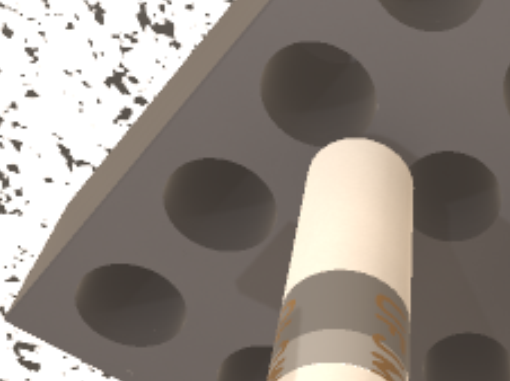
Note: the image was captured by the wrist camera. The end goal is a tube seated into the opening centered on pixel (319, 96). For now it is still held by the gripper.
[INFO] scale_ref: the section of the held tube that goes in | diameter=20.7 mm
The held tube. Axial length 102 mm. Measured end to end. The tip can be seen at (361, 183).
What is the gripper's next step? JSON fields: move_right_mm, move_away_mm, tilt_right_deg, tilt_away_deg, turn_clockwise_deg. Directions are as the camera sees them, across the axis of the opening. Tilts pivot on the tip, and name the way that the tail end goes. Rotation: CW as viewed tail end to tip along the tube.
{"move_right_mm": -10.3, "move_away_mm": -14.8, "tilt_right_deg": 0, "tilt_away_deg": 0, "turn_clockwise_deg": 0}

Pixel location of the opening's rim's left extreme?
(260, 82)

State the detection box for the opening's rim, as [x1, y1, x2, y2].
[260, 41, 376, 146]

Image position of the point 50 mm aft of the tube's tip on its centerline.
(346, 320)

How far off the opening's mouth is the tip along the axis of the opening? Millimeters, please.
4.0 mm

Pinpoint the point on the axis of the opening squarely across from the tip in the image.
(317, 104)

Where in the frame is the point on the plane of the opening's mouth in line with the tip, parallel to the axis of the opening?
(362, 174)
